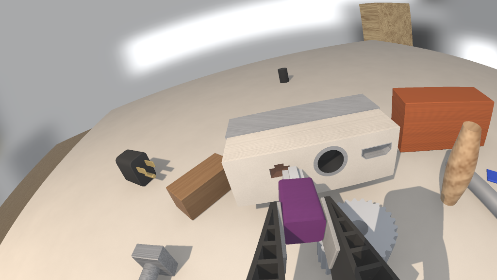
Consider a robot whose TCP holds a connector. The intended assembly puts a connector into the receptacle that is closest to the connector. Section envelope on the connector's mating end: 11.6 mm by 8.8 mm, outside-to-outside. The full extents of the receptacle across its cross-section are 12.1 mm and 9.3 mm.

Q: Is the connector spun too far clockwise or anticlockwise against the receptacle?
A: clockwise
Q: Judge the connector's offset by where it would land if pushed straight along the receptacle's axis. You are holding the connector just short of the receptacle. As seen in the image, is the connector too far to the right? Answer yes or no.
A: Yes
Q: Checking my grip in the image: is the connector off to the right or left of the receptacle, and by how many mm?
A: Right, 7 mm
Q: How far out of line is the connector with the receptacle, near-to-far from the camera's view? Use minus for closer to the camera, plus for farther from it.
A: +3 mm
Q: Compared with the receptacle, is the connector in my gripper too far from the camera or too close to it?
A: It's too far from the camera.
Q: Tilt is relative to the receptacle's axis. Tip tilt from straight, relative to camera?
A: 6° away from the camera.
